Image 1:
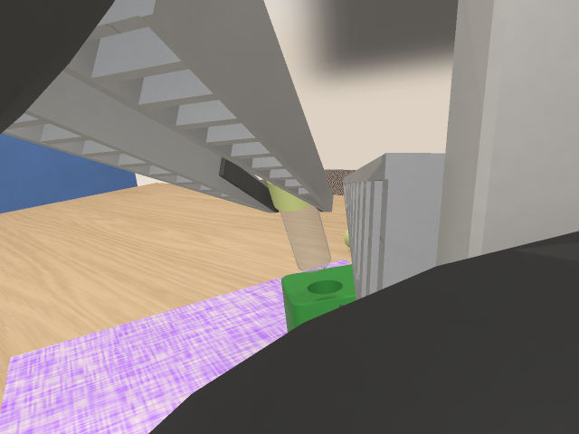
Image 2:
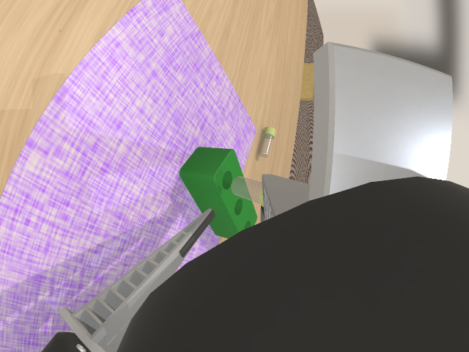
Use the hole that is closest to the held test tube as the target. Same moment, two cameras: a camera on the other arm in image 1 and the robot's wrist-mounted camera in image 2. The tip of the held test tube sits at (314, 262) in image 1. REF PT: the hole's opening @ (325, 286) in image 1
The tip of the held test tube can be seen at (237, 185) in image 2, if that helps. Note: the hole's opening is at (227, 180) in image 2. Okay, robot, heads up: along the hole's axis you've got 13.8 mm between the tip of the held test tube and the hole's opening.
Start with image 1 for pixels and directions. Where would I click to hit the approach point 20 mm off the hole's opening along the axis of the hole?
(320, 240)
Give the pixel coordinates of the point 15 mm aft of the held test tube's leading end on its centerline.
(305, 231)
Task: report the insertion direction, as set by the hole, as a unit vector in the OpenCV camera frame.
[0.11, 0.97, 0.22]
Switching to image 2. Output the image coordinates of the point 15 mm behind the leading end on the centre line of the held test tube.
(252, 190)
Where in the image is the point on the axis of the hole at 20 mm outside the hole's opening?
(250, 183)
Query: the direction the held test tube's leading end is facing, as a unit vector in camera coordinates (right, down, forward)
[-0.64, -0.17, 0.75]
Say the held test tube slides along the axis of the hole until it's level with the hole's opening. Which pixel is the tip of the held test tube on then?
(221, 182)
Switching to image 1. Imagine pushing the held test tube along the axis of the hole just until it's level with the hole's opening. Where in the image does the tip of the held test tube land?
(317, 295)
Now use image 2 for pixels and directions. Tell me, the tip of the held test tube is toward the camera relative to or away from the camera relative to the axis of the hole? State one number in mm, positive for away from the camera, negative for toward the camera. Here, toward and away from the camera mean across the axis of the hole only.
-8
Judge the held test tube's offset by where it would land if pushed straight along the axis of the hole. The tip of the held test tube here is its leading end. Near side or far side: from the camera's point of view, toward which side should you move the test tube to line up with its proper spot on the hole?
Far side
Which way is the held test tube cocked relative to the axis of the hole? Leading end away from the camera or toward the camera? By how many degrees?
19.9 degrees away
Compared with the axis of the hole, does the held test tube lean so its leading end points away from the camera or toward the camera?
away
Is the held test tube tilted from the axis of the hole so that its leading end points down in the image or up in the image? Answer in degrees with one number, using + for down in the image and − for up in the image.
-5.6
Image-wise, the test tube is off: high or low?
Low
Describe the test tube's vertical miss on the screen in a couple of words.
Too far down
